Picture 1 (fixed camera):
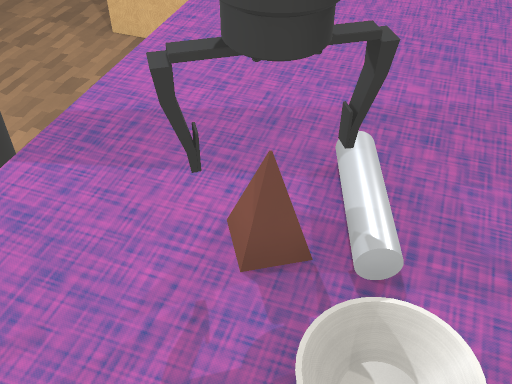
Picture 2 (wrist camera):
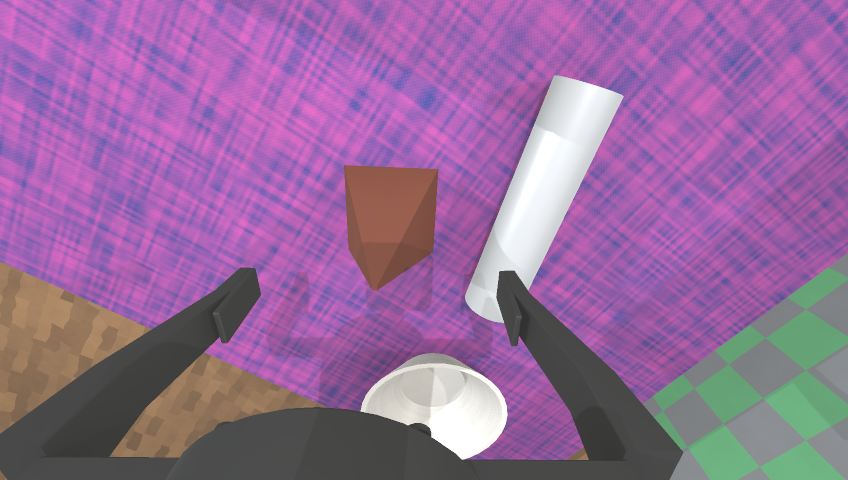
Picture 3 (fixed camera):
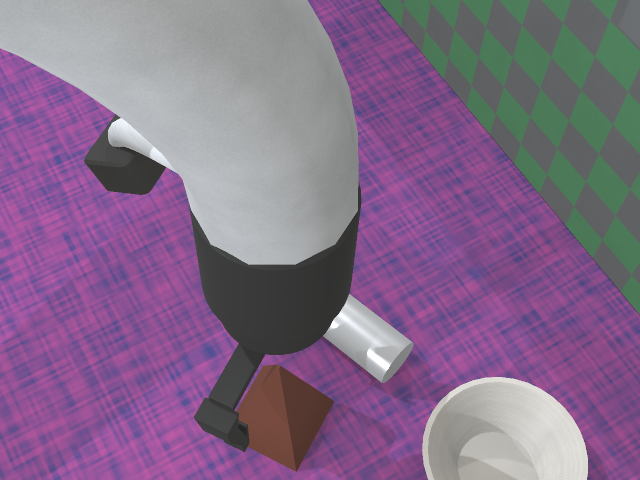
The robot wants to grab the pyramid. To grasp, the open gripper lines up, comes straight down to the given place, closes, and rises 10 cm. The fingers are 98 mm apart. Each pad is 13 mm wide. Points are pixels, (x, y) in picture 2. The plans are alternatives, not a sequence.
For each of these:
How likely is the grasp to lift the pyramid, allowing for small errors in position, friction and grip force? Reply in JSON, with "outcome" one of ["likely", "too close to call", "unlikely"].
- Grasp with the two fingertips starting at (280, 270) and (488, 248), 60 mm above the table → {"outcome": "likely"}
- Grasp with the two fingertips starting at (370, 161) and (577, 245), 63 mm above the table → {"outcome": "unlikely"}
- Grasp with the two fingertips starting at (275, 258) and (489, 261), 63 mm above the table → {"outcome": "likely"}
